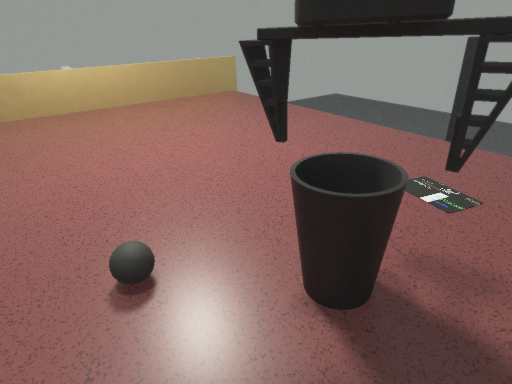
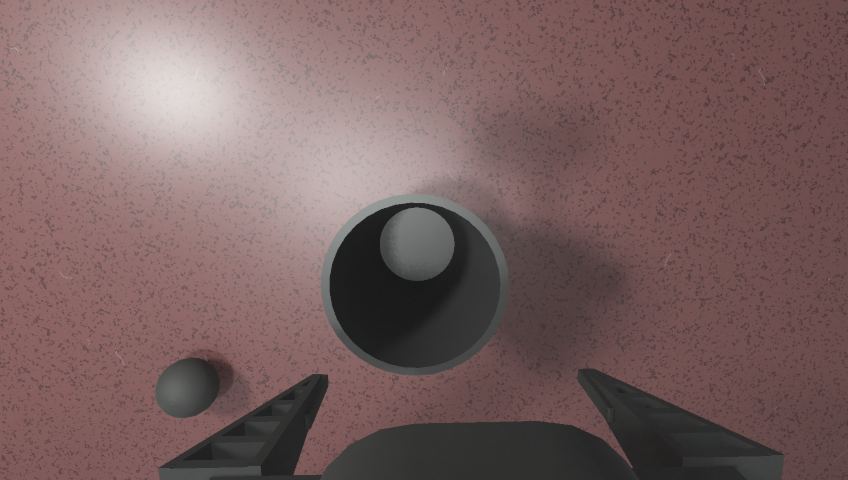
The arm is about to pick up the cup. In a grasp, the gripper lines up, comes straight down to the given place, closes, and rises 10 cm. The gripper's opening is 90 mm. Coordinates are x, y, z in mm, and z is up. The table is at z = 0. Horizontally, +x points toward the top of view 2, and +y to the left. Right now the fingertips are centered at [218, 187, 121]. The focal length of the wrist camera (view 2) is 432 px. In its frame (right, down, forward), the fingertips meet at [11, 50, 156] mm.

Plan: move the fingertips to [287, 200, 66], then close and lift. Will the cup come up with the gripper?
No.
